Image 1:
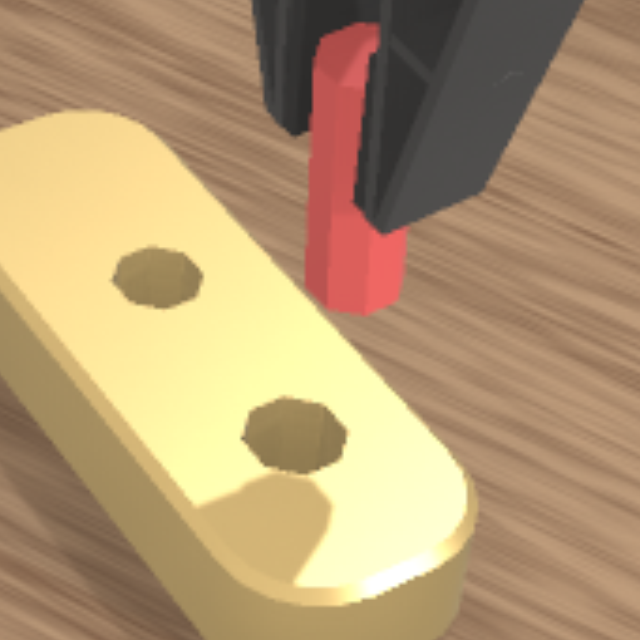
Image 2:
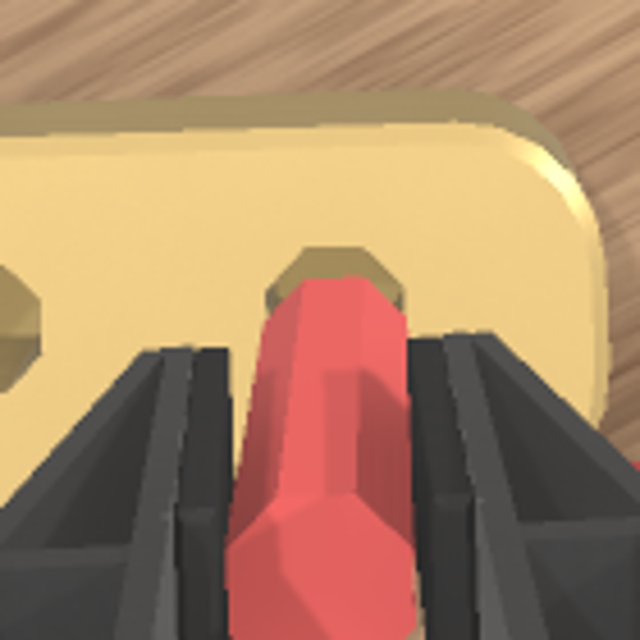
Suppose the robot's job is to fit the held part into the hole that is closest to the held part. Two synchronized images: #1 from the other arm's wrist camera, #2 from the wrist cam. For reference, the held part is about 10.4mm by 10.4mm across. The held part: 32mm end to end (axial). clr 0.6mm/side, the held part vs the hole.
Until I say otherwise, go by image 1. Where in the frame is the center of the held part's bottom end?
(354,280)
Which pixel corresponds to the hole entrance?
(294,435)
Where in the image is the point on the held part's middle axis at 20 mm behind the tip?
(362,144)
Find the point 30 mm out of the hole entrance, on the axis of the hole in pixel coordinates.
(318,242)
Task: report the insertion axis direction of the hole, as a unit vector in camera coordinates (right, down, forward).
[-0.03, 0.77, 0.63]
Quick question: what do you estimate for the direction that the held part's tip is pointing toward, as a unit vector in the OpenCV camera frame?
[0.02, 0.76, 0.65]
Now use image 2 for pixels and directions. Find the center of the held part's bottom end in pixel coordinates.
(336,350)
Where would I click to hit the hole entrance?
(335,317)
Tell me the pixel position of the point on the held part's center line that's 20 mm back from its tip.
(326,483)
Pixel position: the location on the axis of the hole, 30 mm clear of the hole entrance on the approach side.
(325,462)
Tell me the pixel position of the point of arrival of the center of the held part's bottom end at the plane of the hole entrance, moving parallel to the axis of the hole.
(342,256)
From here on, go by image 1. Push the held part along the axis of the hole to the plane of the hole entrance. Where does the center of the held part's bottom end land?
(334,424)
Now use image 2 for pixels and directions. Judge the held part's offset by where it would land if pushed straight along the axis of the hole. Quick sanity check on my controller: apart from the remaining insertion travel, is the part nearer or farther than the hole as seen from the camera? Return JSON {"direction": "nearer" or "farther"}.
{"direction": "nearer"}
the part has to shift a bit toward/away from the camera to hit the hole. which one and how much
away, 5.1 mm
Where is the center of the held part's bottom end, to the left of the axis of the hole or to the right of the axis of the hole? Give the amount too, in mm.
0.2 mm right
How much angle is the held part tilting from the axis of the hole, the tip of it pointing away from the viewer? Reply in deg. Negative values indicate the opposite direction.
-4
